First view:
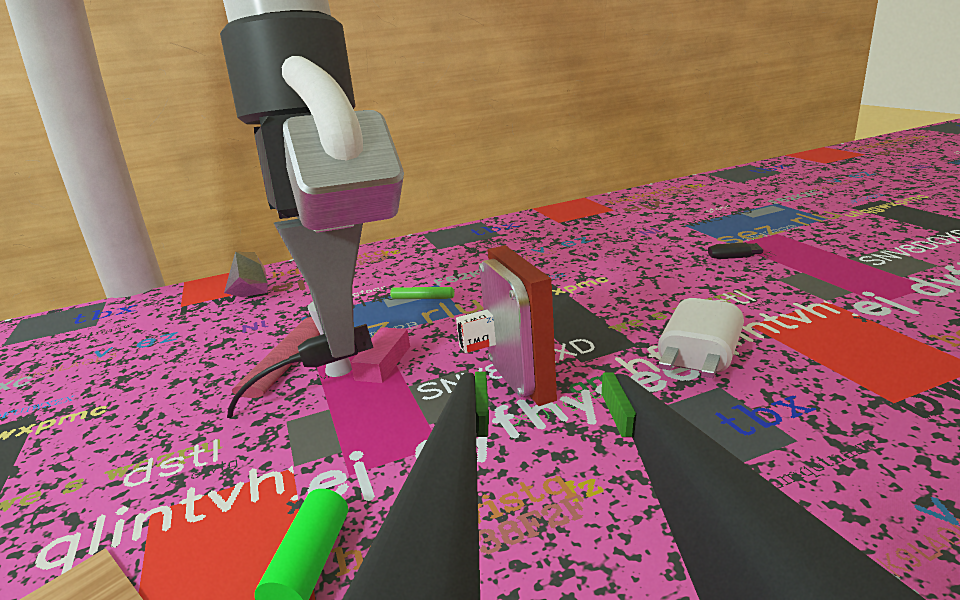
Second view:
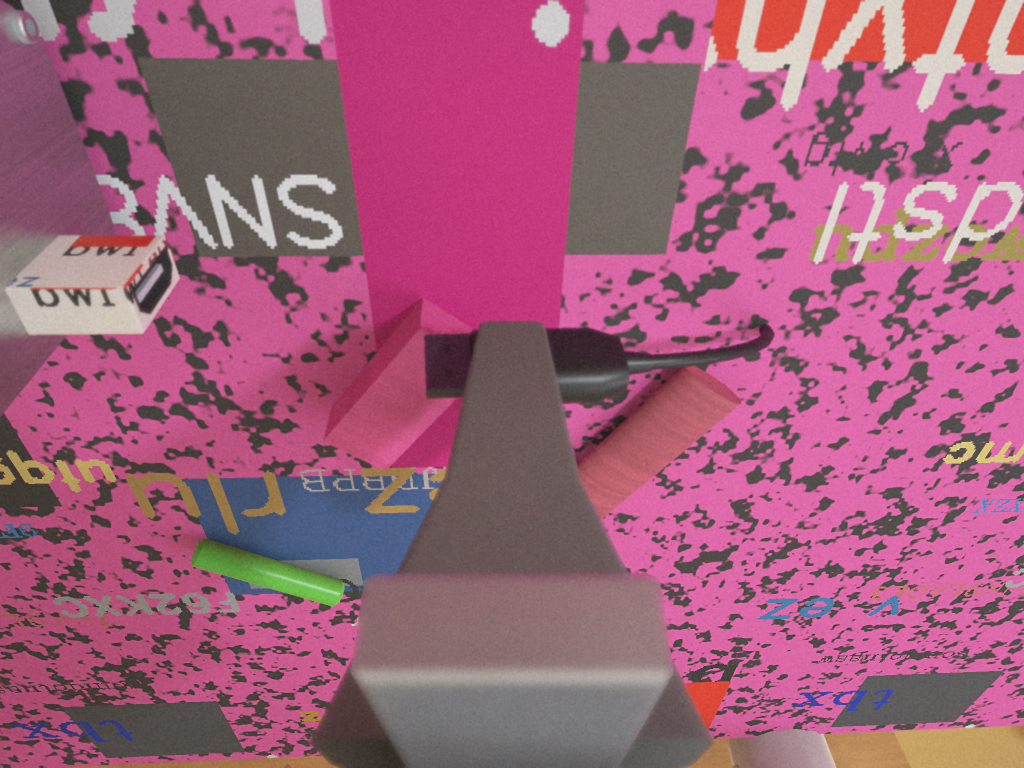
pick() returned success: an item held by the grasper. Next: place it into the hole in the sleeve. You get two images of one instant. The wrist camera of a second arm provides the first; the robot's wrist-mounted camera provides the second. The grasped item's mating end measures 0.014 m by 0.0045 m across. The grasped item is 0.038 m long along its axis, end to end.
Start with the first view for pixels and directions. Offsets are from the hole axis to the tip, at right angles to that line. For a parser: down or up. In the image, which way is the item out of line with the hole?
up
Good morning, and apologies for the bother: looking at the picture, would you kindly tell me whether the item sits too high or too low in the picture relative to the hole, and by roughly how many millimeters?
Too high, by 13.0 mm
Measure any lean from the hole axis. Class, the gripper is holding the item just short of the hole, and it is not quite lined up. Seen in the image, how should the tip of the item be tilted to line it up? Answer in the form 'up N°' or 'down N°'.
down 2.8°
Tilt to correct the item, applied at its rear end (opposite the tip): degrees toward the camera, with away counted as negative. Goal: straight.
4.0°
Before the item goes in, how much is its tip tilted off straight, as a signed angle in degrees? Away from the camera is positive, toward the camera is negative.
-4.0°
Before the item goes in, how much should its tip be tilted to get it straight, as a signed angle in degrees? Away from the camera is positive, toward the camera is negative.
+4.0°
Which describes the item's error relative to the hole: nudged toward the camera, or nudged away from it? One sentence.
It's nudged away from the camera.
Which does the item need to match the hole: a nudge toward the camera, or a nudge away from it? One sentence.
It needs a nudge toward the camera.
